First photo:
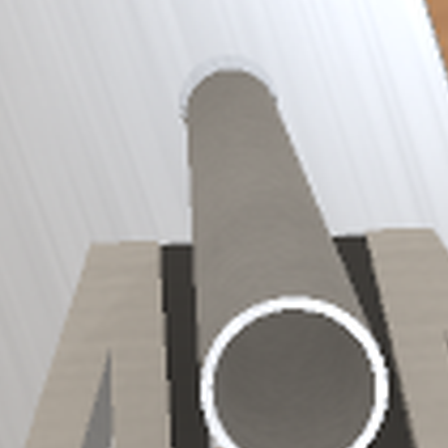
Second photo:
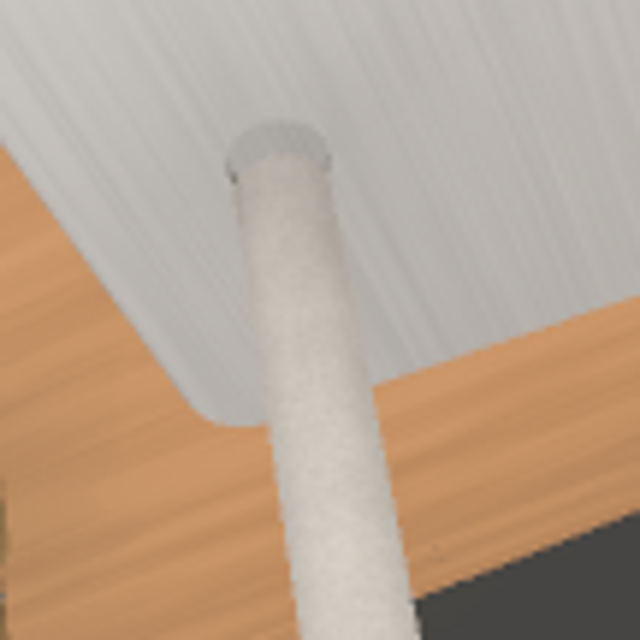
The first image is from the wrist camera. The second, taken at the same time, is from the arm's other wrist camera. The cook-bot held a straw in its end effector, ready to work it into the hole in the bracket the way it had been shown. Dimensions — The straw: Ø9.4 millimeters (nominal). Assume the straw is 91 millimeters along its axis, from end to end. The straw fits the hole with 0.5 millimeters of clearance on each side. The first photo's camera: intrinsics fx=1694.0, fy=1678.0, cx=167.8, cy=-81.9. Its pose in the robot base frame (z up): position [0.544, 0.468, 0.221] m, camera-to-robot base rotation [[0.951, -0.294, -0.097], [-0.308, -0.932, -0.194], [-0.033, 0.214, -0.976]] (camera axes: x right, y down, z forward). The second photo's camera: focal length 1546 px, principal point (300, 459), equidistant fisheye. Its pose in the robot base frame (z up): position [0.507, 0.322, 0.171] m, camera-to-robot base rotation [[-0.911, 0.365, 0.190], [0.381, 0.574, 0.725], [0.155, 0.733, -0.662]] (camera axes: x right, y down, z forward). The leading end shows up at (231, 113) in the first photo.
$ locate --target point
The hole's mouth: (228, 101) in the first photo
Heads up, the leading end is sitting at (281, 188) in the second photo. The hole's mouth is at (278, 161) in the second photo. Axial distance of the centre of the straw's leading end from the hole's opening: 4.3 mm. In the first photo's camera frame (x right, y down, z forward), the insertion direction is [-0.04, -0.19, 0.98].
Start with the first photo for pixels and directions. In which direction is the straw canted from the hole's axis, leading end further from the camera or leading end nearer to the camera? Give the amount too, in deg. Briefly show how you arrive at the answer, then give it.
Leading end at (231, 113)
50 mm back along its center line: (254, 216)
If it were straight, that would be at (278, 316)
The difference has a component of 99.5 px nearer to the camera
At about 12.49 px/mm, that's 99.5 / 12.49 = 8.0 mm
Its back end leans asin(8.0 / 50) = 9° that way, so its leading end points further from the camera
Final answer: 9 deg further
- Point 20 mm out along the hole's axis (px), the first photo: (242, 163)
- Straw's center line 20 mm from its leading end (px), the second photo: (310, 354)
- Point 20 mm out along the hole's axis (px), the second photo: (296, 300)
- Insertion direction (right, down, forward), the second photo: [-0.09, -0.76, 0.65]
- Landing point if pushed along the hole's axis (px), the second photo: (278, 161)
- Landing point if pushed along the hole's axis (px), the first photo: (228, 101)
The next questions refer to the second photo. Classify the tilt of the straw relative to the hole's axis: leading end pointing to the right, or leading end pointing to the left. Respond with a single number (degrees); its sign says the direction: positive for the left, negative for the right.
+2
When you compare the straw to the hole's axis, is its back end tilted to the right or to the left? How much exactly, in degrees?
2 deg right
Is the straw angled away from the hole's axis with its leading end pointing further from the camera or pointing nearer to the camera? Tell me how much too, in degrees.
9 deg nearer
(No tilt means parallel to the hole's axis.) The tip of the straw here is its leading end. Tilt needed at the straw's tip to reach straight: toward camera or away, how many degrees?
Away, 9°
